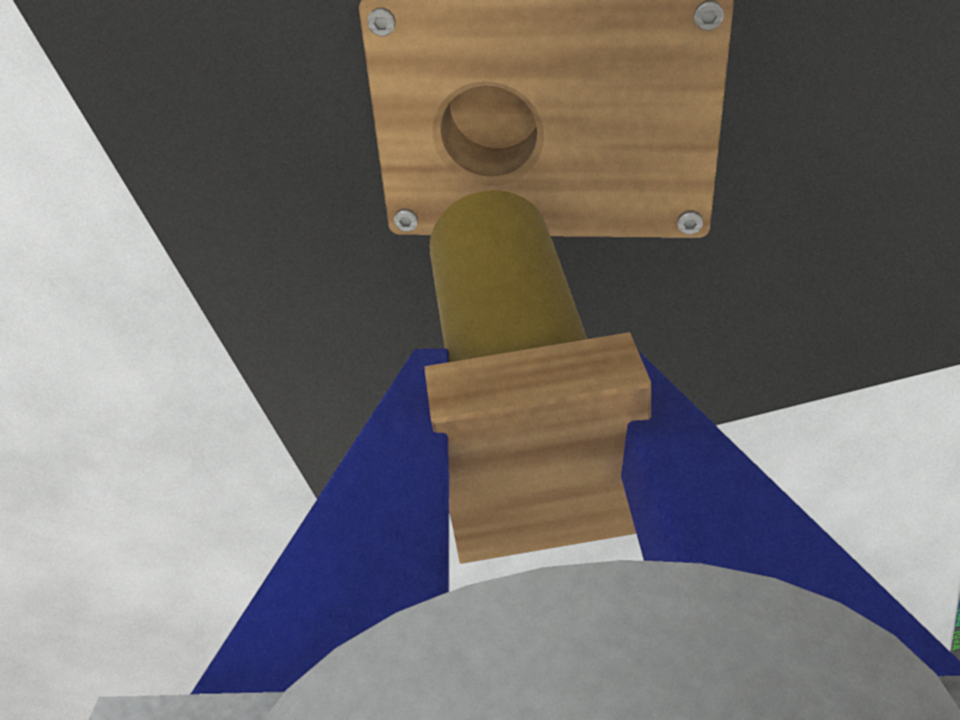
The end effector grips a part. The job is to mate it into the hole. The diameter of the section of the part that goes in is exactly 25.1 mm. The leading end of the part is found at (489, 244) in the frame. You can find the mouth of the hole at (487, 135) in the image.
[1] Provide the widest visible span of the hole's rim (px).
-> 98
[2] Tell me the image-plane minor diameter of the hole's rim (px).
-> 90
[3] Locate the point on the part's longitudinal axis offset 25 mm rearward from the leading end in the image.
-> (506, 311)
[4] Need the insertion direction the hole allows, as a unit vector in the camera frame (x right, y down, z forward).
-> [0.12, -0.62, 0.77]
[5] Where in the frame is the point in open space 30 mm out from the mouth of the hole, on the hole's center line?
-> (473, 191)
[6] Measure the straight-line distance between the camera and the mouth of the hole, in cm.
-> 25.3 cm
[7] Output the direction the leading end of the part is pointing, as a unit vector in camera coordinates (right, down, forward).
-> [-0.12, -0.61, 0.79]
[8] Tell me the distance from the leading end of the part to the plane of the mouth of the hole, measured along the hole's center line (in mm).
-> 58
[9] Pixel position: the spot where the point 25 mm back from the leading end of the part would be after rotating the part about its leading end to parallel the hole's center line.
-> (474, 314)
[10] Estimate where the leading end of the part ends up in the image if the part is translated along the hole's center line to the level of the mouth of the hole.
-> (514, 124)
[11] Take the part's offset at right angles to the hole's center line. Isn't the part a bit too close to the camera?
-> Yes
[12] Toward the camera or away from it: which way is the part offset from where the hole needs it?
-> Toward
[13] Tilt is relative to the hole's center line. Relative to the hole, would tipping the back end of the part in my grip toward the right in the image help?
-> No
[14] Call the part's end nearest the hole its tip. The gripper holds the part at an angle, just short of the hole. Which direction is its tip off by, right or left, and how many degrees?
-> Left, 13 degrees
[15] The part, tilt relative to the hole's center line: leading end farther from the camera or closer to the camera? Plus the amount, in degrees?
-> 4 degrees farther
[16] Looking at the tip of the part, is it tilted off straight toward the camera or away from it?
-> Away
